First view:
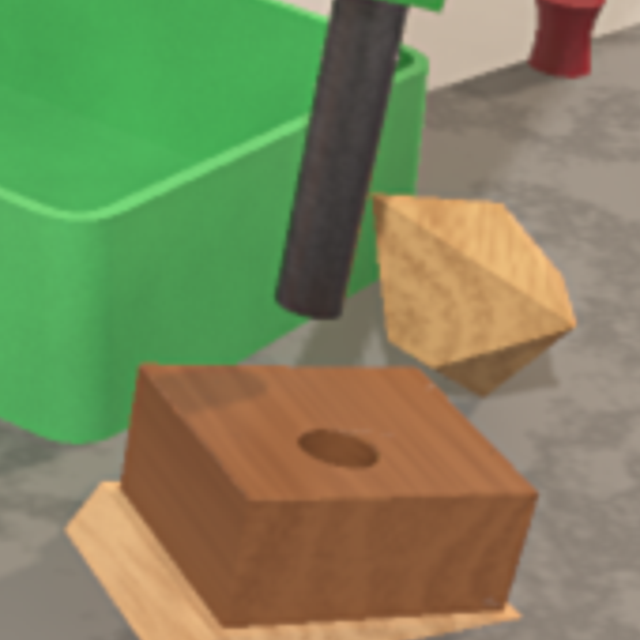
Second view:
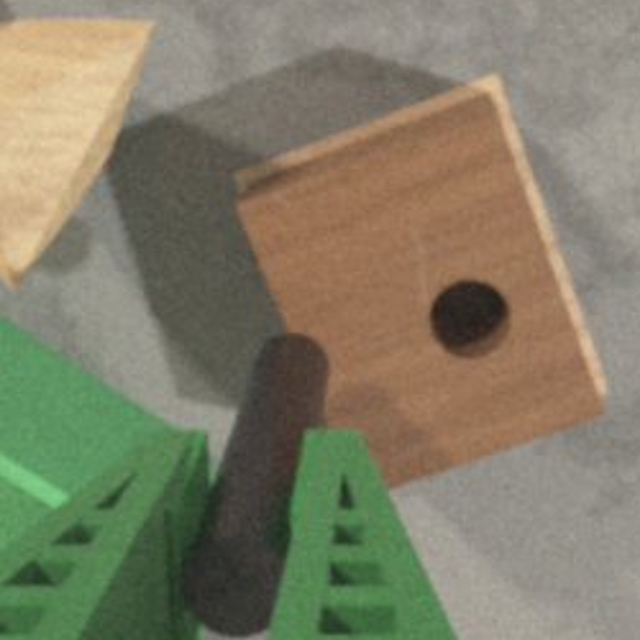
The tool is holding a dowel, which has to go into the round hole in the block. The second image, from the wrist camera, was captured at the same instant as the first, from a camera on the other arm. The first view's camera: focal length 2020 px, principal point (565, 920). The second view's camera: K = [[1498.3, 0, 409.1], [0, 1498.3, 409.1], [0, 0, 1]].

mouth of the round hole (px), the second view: (469, 320)
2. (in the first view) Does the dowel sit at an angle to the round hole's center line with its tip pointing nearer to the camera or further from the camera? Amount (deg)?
0 degrees
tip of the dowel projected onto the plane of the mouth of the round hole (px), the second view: (297, 348)
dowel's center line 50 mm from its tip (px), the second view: (253, 520)
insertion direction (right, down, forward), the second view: [0.00, -0.31, 0.95]
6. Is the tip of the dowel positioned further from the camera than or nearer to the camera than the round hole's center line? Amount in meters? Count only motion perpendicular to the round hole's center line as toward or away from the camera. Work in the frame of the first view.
further, 0.022 m
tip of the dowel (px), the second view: (292, 368)
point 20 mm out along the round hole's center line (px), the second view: (475, 363)
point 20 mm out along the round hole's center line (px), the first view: (370, 305)
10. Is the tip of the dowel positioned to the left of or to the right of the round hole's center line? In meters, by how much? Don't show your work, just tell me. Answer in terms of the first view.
left, 0.008 m
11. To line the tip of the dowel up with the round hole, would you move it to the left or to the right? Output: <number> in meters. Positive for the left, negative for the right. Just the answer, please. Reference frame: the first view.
-0.008
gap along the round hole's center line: 0.009 m
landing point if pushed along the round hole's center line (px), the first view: (295, 366)
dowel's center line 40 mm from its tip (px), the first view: (370, 6)
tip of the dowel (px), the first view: (308, 304)
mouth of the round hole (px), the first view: (338, 447)
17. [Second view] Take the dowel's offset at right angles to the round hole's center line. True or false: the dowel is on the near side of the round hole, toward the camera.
False
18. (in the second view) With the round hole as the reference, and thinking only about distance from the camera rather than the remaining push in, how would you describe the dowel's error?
Further from the camera than the target
